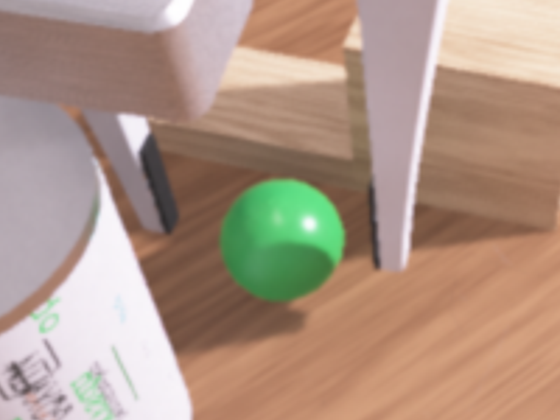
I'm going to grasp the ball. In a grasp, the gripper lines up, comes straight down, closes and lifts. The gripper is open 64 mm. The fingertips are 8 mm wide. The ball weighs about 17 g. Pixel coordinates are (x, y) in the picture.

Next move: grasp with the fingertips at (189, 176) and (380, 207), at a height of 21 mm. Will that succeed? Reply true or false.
false
